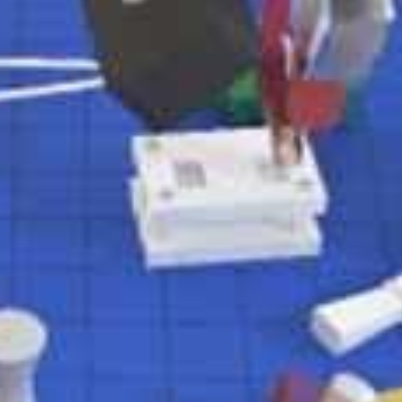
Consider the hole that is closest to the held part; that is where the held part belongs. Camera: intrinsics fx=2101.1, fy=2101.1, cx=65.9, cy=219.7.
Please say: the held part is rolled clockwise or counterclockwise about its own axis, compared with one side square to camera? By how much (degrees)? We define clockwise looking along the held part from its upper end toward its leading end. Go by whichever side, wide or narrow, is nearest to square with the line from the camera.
Hard to tell from this view: somewhere between 9° clockwise and 27° counterclockwise. A closer look or another angle would help.

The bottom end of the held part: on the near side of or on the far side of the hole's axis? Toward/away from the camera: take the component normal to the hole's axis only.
near side

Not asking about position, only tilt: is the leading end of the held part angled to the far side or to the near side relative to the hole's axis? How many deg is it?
Can't tell exactly from this view: probably between 9° to the near side and 20° to the far side. I'd look again from closer, or from another side.

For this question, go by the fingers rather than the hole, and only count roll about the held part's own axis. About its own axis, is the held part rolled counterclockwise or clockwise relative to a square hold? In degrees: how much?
Unclear from this view: probably between 7° clockwise and 29° counterclockwise. A closer look or another angle would help.

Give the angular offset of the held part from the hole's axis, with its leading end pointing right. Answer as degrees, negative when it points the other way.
-2

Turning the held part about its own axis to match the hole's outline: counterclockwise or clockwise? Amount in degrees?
Unclear from this view: probably between 11° clockwise and 25° counterclockwise. I'd look again from closer, or from another side.
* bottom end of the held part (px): (284, 157)
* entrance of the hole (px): (270, 167)
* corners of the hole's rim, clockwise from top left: (251, 155), (280, 153), (288, 180), (260, 182)
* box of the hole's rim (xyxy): [251, 153, 288, 182]
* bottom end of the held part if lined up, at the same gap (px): (272, 149)
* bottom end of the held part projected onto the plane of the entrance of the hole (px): (282, 176)
